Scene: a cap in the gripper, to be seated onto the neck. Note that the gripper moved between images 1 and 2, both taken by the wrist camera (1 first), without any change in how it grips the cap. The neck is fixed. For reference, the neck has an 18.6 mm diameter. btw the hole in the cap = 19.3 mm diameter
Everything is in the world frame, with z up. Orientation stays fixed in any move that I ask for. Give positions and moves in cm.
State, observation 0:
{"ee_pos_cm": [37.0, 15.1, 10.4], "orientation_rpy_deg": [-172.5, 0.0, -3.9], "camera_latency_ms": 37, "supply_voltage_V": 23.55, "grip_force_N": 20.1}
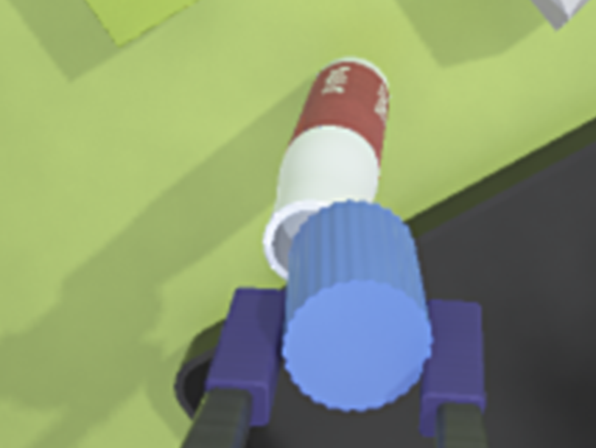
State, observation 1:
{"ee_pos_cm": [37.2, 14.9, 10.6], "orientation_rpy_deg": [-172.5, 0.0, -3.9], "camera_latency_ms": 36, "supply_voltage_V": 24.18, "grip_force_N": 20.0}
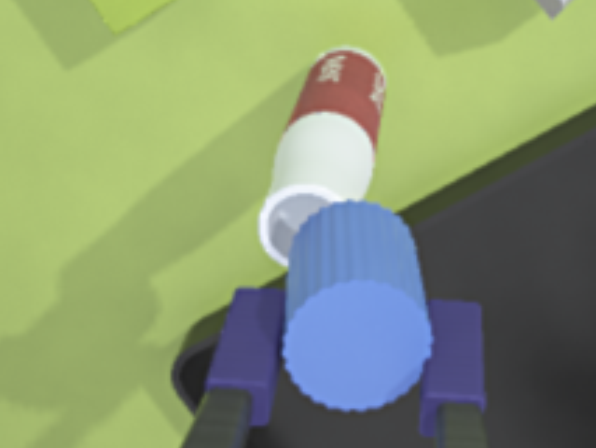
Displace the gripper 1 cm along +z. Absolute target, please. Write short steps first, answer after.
Now at [37.2, 14.9, 10.6]
Move by [0.0, 0.0, 1.0]
x: 37.2 + 0.0 = 37.2
y: 14.9 + 0.0 = 14.9
z: 10.6 + 1.0 = 11.6
Final answer: [37.2, 14.9, 11.6]
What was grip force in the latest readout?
20.0 N
